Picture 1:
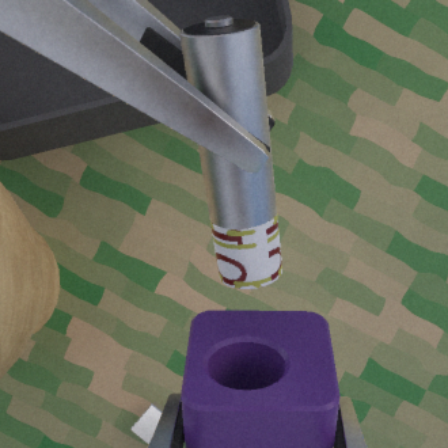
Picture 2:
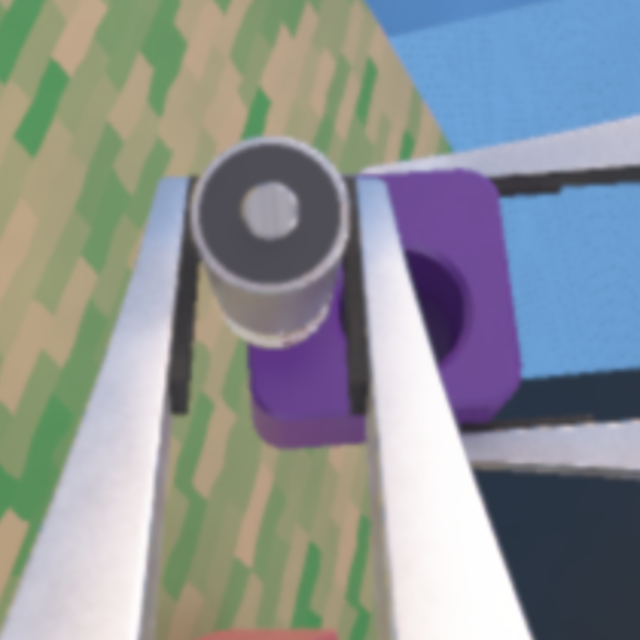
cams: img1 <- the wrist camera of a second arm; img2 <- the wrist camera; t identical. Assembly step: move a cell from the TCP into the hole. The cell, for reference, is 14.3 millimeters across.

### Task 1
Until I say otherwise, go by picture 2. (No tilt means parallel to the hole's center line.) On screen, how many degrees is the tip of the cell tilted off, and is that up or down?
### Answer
6.8°, up

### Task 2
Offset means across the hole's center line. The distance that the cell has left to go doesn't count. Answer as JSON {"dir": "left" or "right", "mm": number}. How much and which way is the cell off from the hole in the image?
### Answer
{"dir": "left", "mm": 17}
